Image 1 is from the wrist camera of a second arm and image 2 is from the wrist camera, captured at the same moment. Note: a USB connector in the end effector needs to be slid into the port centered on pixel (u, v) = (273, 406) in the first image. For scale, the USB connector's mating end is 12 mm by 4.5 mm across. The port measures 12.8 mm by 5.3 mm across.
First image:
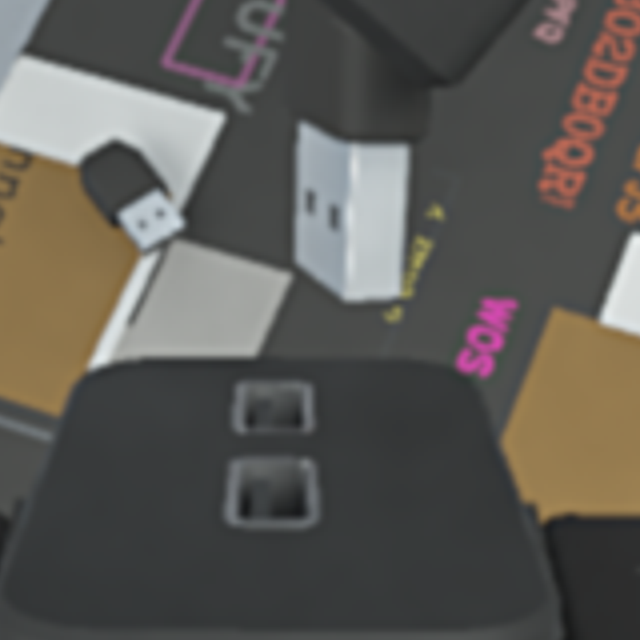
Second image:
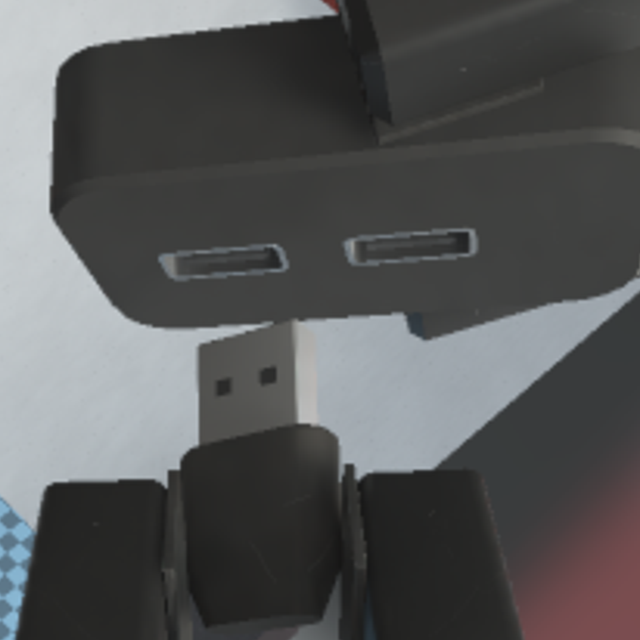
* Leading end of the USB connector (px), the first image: (346, 280)
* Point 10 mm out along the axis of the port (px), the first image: (274, 289)
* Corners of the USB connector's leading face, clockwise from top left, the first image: (294, 263), (345, 259), (401, 299), (346, 303)
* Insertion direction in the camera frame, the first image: [-0.01, 0.90, 0.44]
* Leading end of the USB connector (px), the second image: (255, 338)
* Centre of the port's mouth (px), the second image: (223, 262)
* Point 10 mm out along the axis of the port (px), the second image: (222, 345)
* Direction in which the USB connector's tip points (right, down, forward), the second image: [-0.02, -0.98, 0.22]
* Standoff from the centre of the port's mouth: 11.9 mm
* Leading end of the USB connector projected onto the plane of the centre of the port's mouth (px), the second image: (256, 234)
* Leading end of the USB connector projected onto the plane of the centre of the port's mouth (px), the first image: (342, 424)
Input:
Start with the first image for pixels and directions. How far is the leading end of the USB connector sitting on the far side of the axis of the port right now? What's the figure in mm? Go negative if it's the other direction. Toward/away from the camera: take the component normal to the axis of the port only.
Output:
-4.7
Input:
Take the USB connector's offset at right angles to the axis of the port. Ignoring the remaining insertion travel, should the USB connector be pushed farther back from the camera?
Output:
Yes.
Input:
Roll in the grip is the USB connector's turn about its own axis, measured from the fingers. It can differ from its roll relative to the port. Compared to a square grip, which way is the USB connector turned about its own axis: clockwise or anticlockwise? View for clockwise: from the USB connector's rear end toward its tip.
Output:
Anticlockwise
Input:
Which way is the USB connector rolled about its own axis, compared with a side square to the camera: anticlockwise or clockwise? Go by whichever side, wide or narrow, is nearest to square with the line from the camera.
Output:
Anticlockwise
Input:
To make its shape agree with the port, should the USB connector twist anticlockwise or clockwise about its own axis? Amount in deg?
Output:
19° clockwise
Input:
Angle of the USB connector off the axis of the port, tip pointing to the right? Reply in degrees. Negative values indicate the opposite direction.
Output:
-1
